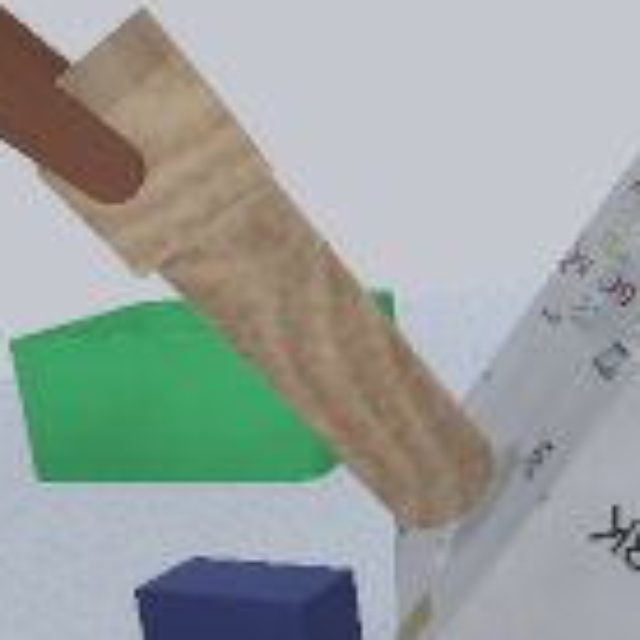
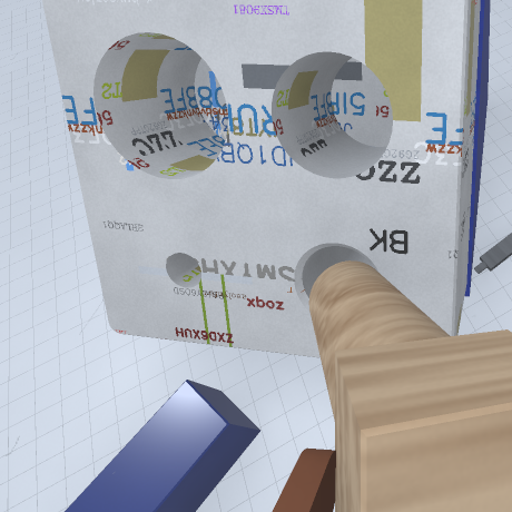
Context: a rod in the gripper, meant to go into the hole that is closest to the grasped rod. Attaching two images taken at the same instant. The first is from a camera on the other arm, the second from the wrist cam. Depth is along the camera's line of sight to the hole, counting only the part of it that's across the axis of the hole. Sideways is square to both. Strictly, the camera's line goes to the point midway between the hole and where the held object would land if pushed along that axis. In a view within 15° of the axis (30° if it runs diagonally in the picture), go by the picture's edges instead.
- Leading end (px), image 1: x=442, y=479
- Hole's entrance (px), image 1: x=476, y=504
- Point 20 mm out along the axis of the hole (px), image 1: x=398, y=451
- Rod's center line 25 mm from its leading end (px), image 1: x=375, y=404
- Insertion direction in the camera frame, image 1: [0.81, 0.54, 0.22]
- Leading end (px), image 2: x=349, y=299
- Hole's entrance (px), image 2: x=338, y=285
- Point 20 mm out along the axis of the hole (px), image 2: x=314, y=319
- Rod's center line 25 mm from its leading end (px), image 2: x=362, y=322
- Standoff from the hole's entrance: 10.4 mm
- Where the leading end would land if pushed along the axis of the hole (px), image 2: x=359, y=283
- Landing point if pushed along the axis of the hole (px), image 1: x=483, y=507

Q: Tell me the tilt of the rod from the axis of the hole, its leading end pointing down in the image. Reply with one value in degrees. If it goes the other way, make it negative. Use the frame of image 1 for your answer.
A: 11

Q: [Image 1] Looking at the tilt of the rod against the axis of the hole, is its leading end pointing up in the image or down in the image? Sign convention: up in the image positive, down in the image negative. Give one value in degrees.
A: -11

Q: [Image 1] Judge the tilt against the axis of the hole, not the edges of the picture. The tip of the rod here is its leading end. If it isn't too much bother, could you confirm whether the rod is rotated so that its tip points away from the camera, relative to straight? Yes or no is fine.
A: Yes

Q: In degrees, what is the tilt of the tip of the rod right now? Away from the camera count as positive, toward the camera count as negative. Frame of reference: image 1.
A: +30°

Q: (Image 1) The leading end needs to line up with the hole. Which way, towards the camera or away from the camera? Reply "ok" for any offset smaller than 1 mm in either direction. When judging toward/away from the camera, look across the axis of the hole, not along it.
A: Away

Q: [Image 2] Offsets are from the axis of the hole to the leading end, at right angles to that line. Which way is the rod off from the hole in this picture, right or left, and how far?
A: Right, 5.5 mm

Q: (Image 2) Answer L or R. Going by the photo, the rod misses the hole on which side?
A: R

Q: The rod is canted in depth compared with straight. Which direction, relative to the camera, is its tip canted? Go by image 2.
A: Away from the camera

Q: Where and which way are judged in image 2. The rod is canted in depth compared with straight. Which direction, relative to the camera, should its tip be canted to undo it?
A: Toward the camera
